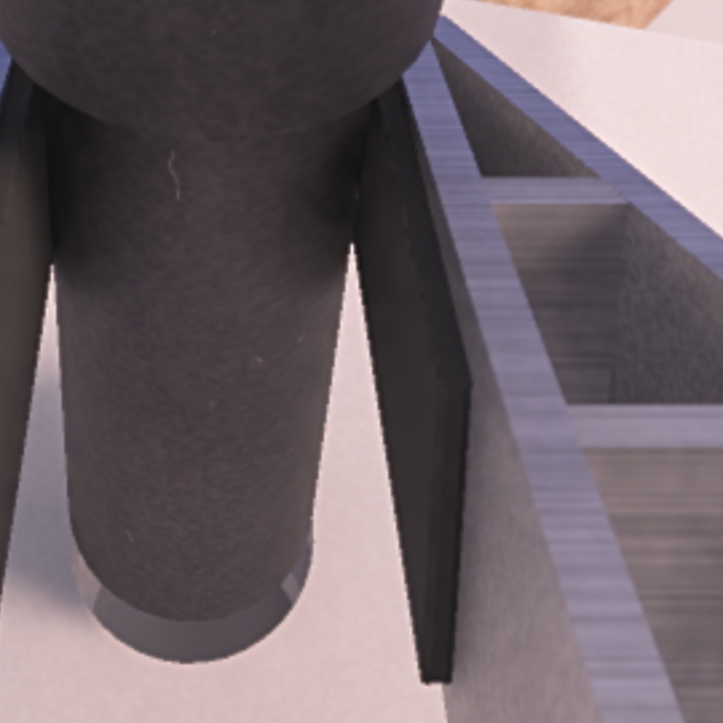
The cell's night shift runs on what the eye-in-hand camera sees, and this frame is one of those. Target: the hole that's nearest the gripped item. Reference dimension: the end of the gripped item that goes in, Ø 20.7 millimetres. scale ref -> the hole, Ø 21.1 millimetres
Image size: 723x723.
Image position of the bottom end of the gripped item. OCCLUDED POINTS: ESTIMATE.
[190, 509]
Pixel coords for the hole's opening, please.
[191, 534]
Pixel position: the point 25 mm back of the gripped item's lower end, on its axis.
[197, 347]
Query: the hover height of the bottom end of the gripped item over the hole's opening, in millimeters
3
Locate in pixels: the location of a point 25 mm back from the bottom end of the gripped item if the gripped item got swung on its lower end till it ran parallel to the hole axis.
[179, 368]
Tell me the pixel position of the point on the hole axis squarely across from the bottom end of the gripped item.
[190, 519]
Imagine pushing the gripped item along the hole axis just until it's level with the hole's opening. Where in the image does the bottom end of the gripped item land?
[191, 524]
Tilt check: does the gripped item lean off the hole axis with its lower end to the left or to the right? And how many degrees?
3 degrees left
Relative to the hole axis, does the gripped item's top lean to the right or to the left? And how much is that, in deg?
3 degrees right
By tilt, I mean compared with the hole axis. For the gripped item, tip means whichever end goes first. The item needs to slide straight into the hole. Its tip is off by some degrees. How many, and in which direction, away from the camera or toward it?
4 degrees, toward the camera.
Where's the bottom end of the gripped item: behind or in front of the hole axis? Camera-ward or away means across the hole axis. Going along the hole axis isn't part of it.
behind
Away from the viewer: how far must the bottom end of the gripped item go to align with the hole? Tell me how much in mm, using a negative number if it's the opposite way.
-1
